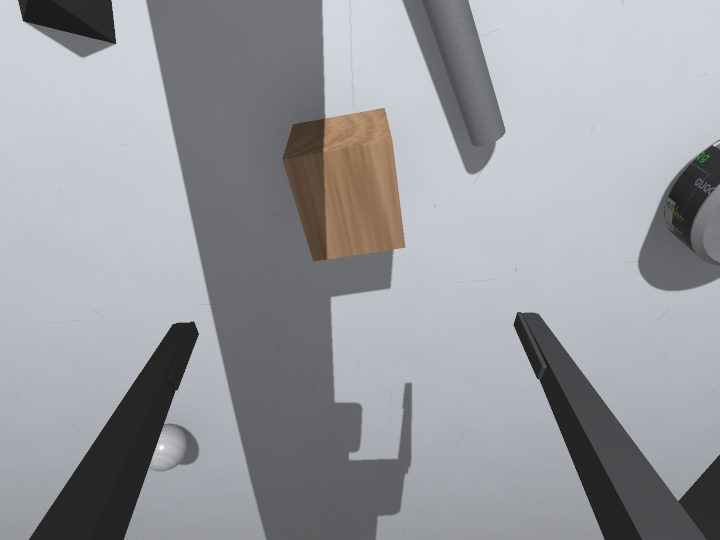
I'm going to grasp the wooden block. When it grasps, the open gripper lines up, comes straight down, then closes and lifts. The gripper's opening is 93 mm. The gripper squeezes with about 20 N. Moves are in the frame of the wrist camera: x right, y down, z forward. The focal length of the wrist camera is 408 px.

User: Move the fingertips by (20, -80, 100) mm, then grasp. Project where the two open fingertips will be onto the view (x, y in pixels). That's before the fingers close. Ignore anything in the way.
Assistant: (308, 152) and (481, 148)

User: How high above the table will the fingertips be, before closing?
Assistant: 20 mm

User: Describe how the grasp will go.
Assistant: A finger hits the wooden block on the way in.
